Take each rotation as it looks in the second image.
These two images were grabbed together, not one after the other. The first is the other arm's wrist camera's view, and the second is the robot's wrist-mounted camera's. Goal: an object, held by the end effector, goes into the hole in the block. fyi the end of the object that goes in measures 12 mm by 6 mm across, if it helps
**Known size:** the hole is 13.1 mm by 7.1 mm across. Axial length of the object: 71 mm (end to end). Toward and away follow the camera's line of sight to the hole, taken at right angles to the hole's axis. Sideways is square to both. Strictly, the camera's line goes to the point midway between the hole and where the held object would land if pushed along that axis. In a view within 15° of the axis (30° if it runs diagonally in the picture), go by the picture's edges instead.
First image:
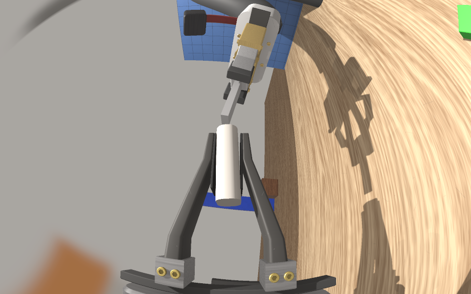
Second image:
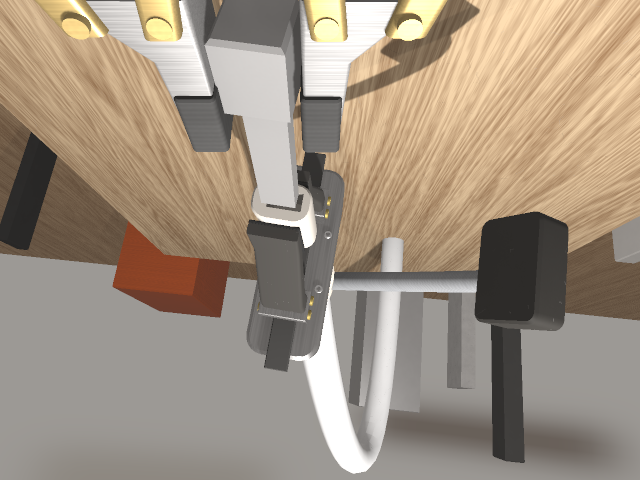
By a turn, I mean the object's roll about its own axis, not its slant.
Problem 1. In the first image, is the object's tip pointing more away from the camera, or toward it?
Toward

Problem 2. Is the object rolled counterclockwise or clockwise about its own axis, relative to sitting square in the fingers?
Clockwise
